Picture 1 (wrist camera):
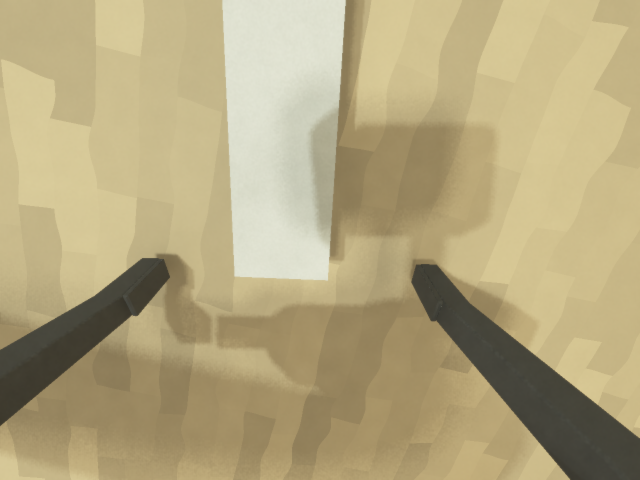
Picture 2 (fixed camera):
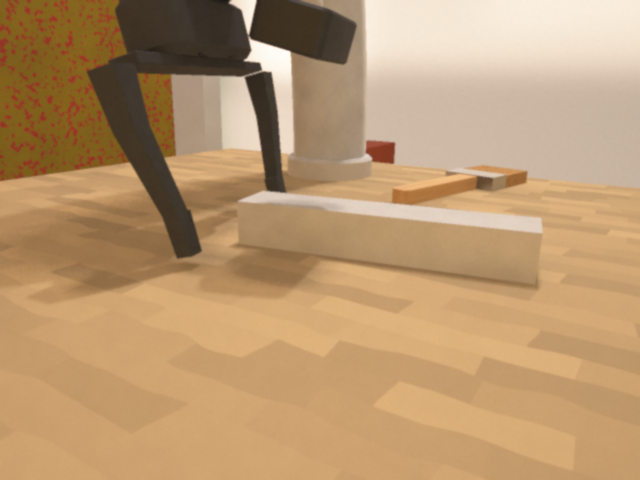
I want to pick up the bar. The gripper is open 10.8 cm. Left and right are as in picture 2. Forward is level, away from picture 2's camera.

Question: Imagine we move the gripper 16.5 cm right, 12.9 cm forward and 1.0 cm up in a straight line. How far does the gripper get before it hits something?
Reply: About 4.6 cm
